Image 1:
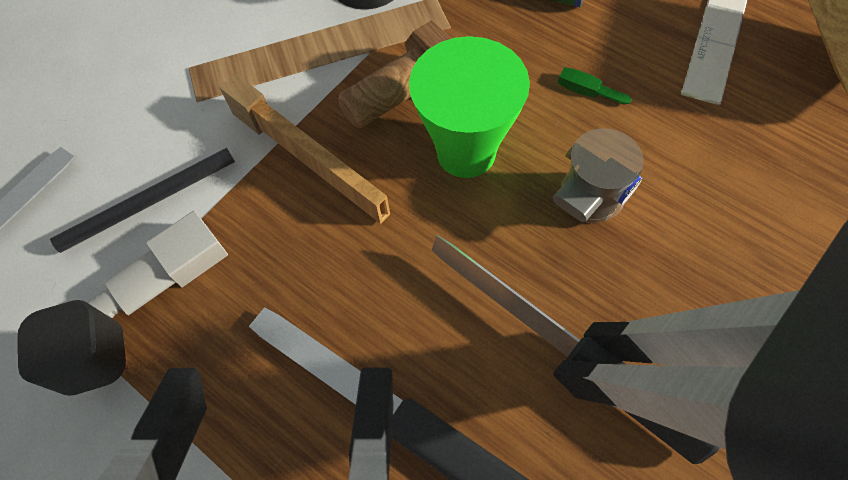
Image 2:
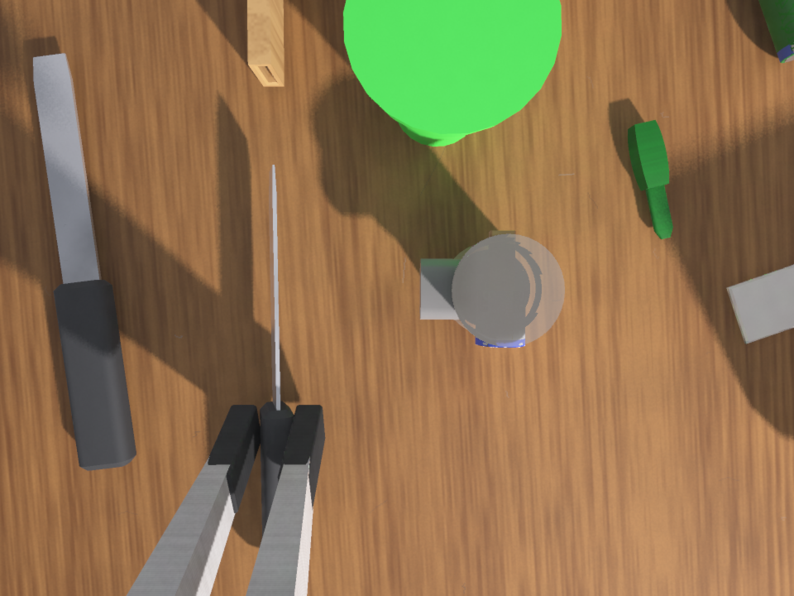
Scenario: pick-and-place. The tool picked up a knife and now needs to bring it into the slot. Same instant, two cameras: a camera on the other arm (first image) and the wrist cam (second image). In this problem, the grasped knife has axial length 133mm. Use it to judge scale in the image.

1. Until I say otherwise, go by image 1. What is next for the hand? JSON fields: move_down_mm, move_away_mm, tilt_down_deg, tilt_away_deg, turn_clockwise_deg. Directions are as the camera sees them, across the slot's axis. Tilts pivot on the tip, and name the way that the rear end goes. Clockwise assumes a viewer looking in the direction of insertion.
{"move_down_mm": 2.4, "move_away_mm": 1.6, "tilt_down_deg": 0, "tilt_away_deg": 0, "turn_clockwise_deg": -20}
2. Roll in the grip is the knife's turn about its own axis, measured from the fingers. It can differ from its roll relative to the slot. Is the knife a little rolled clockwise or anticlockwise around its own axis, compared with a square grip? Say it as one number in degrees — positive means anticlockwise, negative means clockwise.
-19
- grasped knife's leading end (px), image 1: (434, 242)
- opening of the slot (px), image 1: (383, 210)
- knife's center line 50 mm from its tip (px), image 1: (527, 313)
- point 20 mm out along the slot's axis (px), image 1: (417, 236)
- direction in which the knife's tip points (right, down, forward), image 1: [-0.76, -0.58, 0.31]
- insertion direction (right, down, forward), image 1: [-0.75, -0.58, 0.31]
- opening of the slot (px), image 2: (267, 76)
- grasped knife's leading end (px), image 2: (271, 168)
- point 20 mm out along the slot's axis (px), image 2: (267, 141)
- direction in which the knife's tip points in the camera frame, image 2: [-0.01, -1.00, -0.03]
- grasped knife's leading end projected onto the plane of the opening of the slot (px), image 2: (270, 73)
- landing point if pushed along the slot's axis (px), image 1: (385, 205)
